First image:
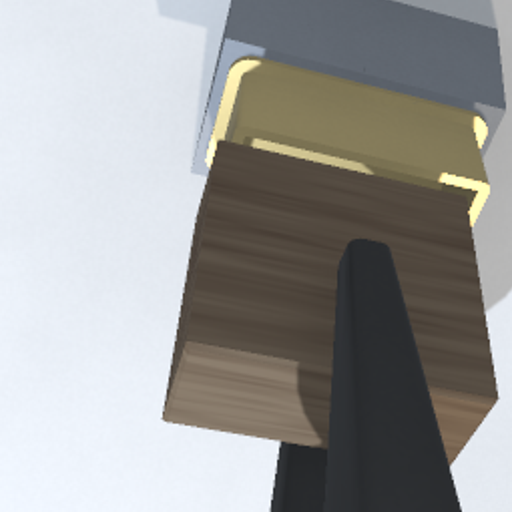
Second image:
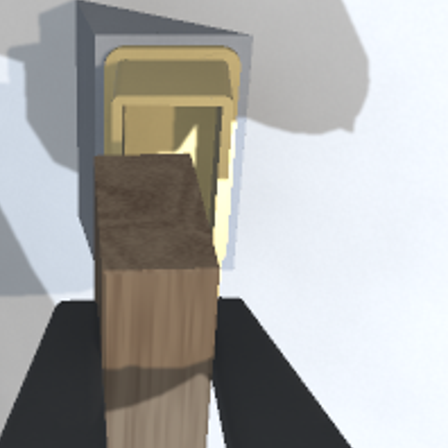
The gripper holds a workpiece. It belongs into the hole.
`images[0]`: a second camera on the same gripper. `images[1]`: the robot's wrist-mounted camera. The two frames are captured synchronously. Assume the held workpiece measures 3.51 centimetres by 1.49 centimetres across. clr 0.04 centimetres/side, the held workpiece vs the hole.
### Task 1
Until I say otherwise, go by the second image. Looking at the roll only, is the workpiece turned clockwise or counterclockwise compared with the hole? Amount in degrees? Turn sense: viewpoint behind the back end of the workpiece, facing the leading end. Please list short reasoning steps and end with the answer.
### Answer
Across its leading end, its midline runs from (97, 250) to (181, 248)
Matched to the hole, that would run from (97, 250) to (181, 248)
So it's rolled about 0°
Final answer: 0 degrees
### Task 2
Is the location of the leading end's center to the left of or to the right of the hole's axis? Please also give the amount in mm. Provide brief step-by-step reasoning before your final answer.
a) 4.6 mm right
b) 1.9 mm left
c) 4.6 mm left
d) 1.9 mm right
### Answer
Leading end at (139, 249), hole at (168, 205)
Gap along the axis ≈ 7.0 mm
Pushed straight in, it lands at (140, 228)
Its miss has a component of 27.3 px left
Scale that way ≈ 5.97 px/mm
Offset = 27.3 / 5.97 = 4.6 mm
Final answer: c
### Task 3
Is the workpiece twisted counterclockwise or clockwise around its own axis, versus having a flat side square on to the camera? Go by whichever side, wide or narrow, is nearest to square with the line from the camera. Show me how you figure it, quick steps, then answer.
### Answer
Across its leading end, its midline runs from (97, 250) to (181, 248)
Square to the camera, that would run from (97, 255) to (181, 243)
So it's rolled about 8° clockwise
Final answer: Clockwise
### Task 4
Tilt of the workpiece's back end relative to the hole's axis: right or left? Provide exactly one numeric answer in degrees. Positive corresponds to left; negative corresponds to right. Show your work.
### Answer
Leading end at (139, 249)
30 mm back along its center line: (154, 361)
If it were straight, that would be at (134, 361)
The difference has a component of 20.0 px right
At about 7.2 px/mm, that's 20.0 / 7.2 = 2.8 mm
Its back end leans asin(2.8 / 30) = 5° that way, so its leading end points left
Final answer: -5
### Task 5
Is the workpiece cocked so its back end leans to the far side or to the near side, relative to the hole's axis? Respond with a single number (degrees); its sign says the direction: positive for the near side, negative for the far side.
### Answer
0
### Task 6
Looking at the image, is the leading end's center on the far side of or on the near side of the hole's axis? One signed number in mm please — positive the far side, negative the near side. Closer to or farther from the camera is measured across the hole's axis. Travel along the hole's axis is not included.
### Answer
4.4
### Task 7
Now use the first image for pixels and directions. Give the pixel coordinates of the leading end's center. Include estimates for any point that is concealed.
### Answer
(329, 204)
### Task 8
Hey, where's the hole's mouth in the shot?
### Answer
(349, 204)
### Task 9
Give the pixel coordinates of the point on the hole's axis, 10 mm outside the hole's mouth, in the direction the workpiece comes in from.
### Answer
(351, 248)
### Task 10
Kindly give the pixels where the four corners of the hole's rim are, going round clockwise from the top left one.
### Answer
(245, 135), (478, 190), (441, 266), (220, 218)
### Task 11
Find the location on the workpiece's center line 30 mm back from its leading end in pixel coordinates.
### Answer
(328, 381)
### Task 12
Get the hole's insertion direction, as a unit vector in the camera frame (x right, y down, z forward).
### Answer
[-0.02, -0.59, 0.81]
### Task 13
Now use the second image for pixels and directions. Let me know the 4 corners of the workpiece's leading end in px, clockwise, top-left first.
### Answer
(97, 157), (186, 154), (177, 332), (97, 333)
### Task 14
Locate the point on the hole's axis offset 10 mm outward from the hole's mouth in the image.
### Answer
(168, 236)
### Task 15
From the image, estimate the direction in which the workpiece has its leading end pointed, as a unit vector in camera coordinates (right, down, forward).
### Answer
[0.02, -0.55, 0.84]
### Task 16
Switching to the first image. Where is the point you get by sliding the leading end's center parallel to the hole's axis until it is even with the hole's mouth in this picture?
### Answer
(329, 175)
